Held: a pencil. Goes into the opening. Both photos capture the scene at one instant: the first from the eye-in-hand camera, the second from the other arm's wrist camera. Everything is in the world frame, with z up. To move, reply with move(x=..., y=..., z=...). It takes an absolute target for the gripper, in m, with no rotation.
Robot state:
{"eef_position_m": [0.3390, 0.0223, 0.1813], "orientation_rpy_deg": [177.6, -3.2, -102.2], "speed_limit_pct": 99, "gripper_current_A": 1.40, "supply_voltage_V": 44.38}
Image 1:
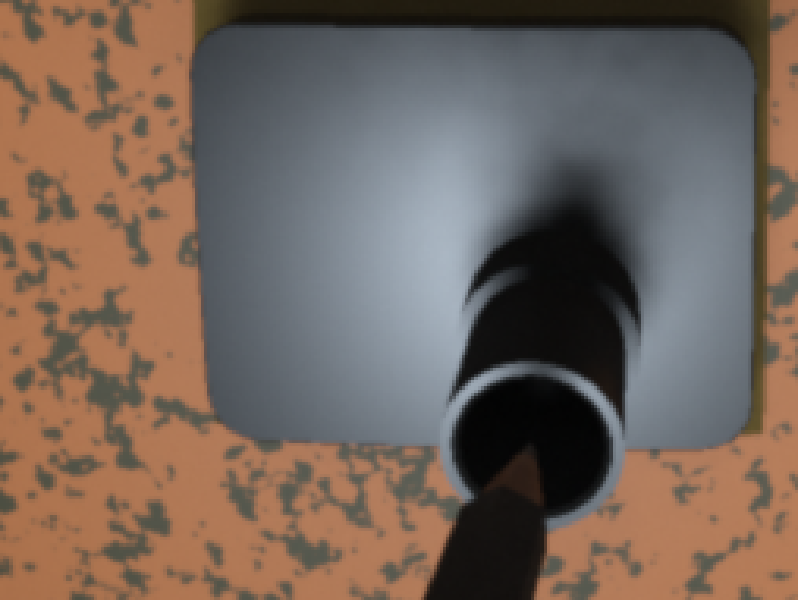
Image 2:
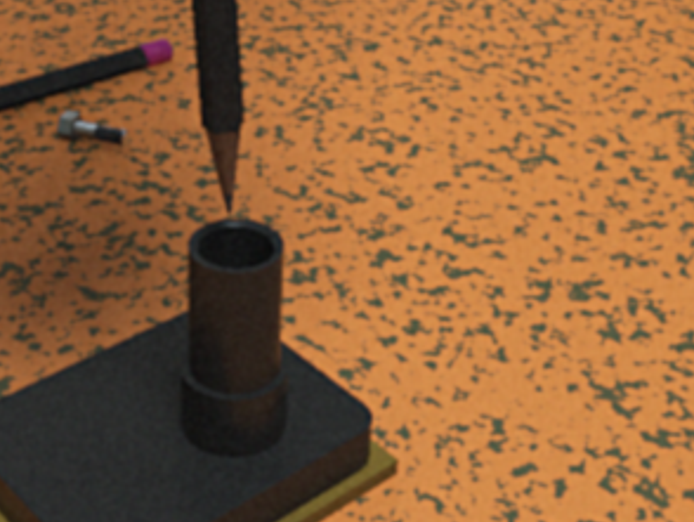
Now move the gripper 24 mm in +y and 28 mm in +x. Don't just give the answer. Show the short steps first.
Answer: Now at [0.3390, 0.0223, 0.1813]
Move by [0.0280, 0.0240, 0.0000]
x: 0.3390 + 0.0280 = 0.3670
y: 0.0223 + 0.0240 = 0.0463
z: 0.1813 + 0.0000 = 0.1813
Final answer: move(x=0.3670, y=0.0463, z=0.1813)
